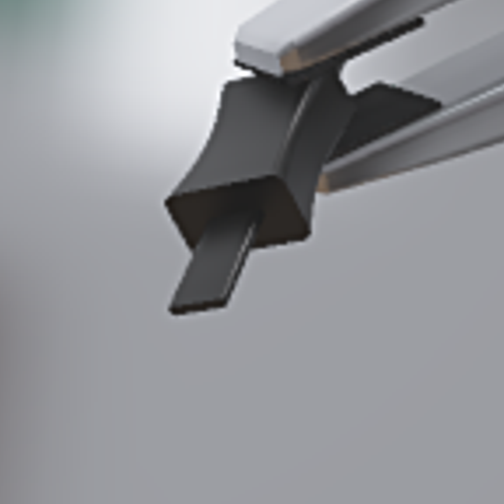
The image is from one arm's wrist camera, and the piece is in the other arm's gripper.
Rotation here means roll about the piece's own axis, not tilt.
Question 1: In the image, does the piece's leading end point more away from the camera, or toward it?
toward
